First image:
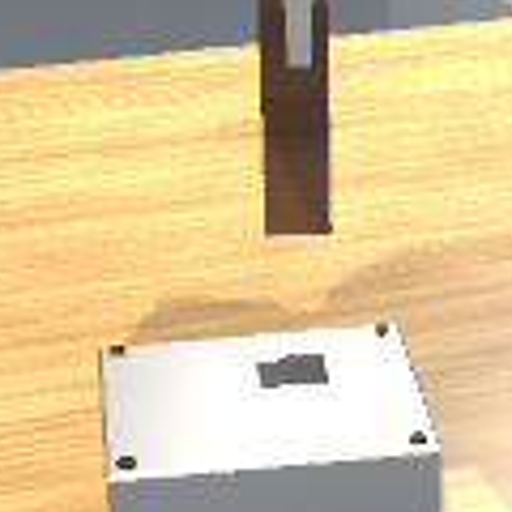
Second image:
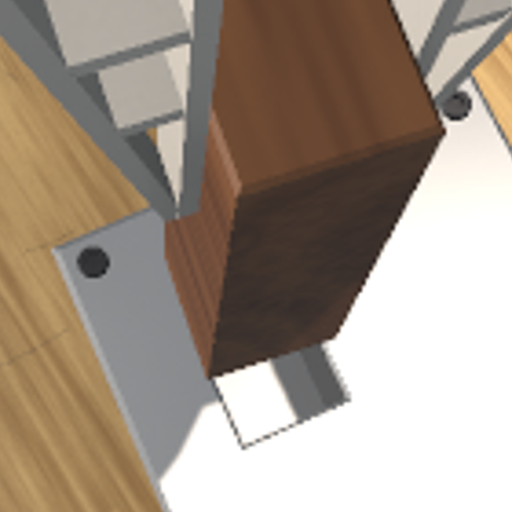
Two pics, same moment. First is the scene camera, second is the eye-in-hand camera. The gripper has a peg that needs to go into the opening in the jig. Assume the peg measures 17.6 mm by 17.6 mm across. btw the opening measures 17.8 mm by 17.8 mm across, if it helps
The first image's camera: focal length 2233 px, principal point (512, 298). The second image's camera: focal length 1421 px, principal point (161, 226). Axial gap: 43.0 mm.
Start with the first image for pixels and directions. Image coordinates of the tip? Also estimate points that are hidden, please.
(298, 221)

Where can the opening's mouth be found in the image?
(292, 370)

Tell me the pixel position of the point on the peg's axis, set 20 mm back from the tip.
(296, 153)

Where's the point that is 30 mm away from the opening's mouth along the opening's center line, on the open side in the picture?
(288, 270)

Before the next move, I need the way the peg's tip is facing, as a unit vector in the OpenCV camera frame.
[-0.02, 0.88, 0.47]

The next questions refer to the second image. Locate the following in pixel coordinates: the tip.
(248, 297)

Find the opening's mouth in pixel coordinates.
(272, 369)

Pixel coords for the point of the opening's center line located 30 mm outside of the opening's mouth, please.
(277, 332)

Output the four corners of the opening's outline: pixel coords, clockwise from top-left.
(198, 341), (299, 297), (347, 398), (244, 444)

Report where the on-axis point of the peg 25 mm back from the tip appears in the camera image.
(261, 243)

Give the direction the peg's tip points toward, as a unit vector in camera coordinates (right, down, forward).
[0.00, 0.29, 0.96]

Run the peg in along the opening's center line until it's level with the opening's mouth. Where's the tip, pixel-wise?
(246, 357)

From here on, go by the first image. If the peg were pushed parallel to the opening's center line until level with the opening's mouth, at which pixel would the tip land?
(303, 364)

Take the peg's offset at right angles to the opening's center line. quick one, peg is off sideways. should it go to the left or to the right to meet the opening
to the left

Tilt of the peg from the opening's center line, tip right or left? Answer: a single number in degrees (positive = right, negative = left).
0

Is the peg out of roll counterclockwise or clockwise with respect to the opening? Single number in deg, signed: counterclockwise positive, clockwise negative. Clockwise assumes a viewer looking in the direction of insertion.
-5

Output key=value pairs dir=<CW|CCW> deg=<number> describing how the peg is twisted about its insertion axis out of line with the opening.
dir=CW deg=5

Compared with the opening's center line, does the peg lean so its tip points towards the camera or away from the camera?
Away

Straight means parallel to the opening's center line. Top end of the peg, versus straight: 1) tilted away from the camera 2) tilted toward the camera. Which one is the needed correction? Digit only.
1

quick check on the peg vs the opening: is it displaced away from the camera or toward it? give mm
away from the camera, 3.2 mm

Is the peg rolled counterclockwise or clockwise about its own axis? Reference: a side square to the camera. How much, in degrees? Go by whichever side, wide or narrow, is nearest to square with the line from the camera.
Hard to tell from this view: somewhere between 17° clockwise and 14° counterclockwise. A closer look or another angle would help.

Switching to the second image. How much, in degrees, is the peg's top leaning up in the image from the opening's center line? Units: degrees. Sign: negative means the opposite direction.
1
